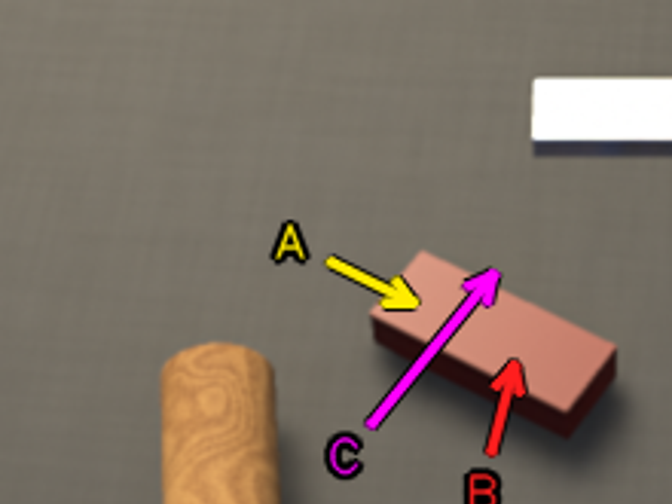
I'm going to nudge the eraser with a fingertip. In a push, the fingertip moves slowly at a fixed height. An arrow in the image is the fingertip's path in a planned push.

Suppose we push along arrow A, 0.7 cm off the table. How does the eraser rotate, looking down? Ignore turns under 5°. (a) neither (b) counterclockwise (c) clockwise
a
